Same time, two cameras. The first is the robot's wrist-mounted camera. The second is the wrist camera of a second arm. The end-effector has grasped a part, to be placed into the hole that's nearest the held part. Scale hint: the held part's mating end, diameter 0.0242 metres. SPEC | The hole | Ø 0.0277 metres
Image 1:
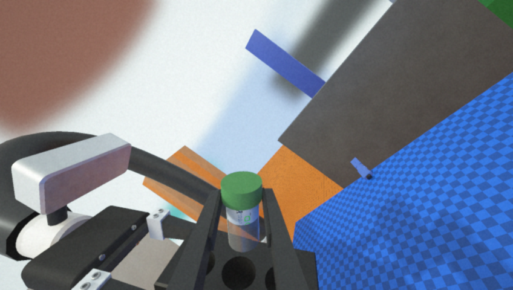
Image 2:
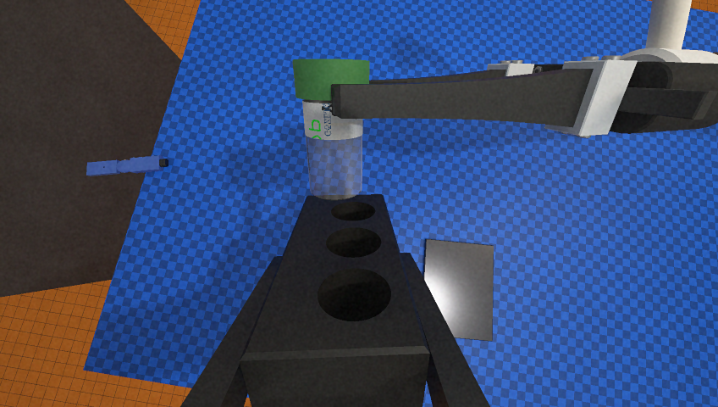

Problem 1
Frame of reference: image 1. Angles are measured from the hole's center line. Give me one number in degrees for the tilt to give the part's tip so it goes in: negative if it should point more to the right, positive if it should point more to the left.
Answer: +3°
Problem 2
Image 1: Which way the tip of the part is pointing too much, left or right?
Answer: It points too much to the right.
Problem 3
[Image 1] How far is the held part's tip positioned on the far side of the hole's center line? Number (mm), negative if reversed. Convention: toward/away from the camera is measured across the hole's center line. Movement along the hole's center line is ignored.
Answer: 7.0
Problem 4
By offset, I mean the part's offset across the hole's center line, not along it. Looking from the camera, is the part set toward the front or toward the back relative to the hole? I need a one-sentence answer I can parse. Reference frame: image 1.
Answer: It is set toward the back.
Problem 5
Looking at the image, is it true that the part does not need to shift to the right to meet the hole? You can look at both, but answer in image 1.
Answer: Yes
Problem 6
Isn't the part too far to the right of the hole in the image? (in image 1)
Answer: Yes
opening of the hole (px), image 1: [238, 271]
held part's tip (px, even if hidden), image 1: [244, 239]
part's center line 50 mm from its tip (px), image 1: [241, 186]
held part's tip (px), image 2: [336, 190]
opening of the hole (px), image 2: [353, 241]
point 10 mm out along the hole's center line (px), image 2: [353, 223]
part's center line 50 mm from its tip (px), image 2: [331, 71]
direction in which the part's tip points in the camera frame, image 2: [-0.01, 0.90, 0.43]
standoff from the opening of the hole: 26.8 mm
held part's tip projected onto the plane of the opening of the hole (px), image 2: [338, 239]
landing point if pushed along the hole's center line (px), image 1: [243, 263]
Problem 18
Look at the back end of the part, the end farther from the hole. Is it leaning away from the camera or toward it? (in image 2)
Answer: Toward it
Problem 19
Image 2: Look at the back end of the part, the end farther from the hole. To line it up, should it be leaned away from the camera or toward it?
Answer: Away
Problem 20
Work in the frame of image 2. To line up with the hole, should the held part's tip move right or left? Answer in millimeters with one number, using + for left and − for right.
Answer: -7.6
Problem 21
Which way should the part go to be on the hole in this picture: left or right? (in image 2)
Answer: right
